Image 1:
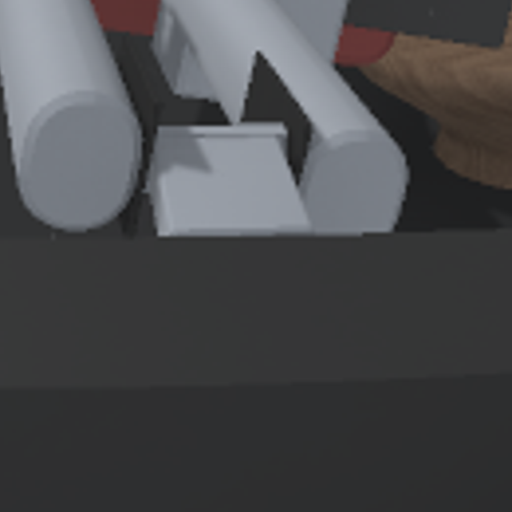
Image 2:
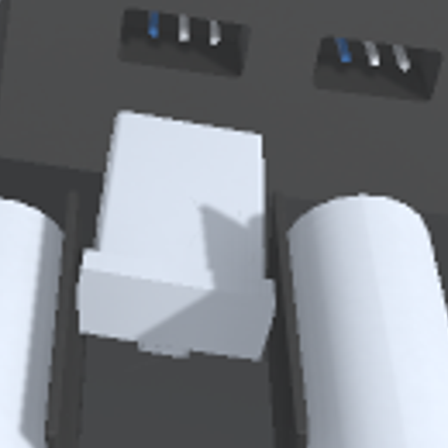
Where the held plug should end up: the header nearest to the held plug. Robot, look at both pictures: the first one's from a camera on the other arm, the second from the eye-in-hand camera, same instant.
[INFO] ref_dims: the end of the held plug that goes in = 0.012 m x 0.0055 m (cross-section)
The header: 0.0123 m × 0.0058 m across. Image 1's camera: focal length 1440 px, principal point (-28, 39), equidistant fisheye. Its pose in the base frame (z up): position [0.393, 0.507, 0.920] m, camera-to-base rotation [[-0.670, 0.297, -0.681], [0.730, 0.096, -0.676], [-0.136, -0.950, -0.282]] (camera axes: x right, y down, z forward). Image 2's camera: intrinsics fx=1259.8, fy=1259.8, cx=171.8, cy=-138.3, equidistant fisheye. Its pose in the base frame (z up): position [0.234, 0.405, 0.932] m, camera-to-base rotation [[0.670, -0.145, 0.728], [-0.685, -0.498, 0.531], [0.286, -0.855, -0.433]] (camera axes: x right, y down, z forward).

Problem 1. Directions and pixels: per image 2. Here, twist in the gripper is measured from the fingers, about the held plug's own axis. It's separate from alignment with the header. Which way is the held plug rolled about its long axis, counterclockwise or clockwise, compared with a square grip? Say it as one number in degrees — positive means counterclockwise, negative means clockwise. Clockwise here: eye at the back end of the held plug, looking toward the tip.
-11
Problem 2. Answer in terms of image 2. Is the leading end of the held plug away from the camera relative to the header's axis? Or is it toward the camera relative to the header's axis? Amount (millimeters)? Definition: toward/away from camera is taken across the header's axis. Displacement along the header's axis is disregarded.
0.0 mm
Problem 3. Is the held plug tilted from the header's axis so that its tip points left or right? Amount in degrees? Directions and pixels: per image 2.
Right, 2 degrees
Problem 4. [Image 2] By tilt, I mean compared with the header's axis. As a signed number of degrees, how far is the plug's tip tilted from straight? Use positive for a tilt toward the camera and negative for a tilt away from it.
+4°
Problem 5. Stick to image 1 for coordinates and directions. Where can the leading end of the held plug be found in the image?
(241, 259)
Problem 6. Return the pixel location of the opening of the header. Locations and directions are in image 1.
(284, 408)
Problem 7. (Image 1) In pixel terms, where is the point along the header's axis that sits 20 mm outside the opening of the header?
(240, 254)
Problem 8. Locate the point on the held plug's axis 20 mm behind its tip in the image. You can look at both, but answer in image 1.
(211, 156)
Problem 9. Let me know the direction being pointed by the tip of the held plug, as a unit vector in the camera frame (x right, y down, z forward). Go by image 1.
[-0.03, 0.35, -0.94]
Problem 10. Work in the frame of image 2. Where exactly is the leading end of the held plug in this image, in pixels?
(184, 147)
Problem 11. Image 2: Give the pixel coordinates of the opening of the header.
(183, 43)
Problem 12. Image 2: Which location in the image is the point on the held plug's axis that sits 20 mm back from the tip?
(172, 312)
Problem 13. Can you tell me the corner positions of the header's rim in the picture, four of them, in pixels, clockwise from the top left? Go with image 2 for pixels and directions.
(124, 7), (252, 25), (241, 78), (116, 60)
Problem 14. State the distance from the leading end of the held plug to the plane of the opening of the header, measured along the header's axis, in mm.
19.2 mm
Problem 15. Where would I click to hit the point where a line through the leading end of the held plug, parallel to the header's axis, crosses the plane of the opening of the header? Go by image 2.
(184, 43)
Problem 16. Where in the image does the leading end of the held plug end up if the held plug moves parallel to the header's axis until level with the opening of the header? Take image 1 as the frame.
(283, 408)
